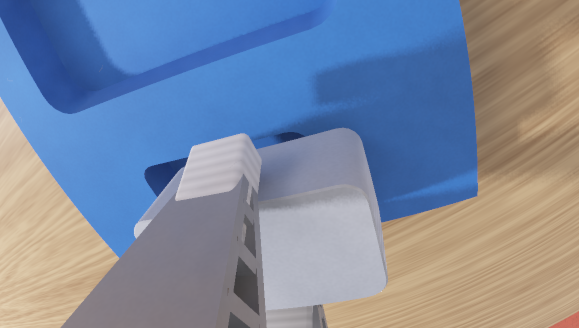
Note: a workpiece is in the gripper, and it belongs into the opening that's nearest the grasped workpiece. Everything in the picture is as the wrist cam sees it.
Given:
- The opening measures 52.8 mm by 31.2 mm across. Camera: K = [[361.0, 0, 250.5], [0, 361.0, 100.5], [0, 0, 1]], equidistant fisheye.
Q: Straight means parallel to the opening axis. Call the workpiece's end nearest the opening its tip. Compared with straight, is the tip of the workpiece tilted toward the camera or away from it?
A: The tip is tilted 9° away from the camera.
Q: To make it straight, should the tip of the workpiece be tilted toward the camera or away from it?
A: The tip should be tilted 9° toward the camera.
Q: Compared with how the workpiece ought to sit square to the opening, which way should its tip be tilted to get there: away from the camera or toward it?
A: Toward it
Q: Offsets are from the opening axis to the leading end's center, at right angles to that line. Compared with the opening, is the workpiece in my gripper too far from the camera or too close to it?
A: It's too close to the camera.
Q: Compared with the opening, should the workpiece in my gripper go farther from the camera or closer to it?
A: It should go farther from the camera.
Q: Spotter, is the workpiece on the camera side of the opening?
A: Yes
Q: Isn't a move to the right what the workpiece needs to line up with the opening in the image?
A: No
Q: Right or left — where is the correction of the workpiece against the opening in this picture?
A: Left
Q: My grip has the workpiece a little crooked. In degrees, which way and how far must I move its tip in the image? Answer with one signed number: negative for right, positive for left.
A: 5°
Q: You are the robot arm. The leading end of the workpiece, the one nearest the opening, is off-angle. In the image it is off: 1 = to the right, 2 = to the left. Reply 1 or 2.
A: 1
